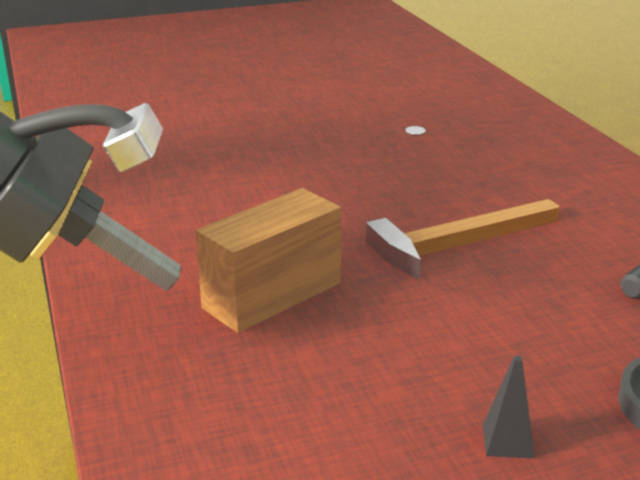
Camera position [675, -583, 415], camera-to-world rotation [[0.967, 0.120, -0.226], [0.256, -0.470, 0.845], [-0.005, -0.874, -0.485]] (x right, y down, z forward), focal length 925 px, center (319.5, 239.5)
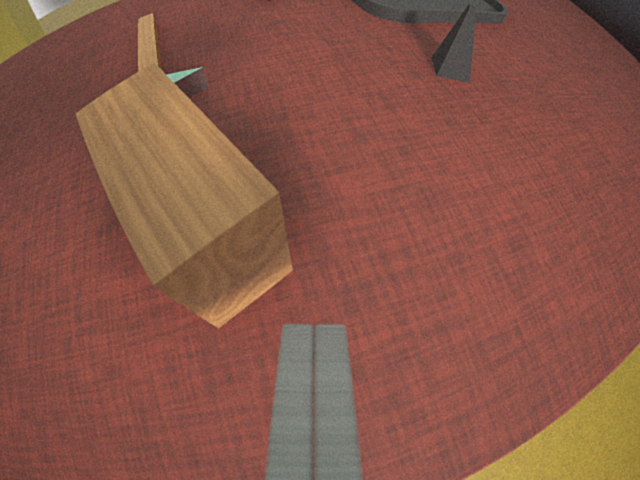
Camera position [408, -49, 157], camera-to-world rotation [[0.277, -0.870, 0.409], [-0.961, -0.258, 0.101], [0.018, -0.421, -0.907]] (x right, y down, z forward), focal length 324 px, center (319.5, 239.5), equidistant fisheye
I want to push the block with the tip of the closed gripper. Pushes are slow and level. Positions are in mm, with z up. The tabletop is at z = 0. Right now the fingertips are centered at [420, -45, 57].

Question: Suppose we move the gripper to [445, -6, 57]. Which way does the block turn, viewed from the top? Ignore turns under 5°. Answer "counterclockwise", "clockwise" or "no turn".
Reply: no turn

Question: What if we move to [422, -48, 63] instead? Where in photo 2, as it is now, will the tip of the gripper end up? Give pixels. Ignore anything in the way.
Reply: [327, 332]

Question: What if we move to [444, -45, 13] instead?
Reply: [329, 301]

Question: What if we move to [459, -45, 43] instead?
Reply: [342, 247]

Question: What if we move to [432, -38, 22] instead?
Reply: [306, 319]

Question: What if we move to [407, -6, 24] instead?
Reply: [215, 349]

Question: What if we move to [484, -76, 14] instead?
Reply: [409, 243]
